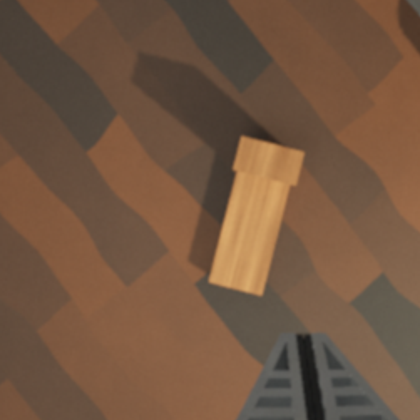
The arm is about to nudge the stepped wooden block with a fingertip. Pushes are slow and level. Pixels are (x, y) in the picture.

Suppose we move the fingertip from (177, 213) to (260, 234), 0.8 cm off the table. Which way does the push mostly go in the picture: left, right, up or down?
right

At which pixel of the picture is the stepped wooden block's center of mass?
(258, 196)

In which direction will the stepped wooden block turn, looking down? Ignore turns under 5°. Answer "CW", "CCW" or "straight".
CCW
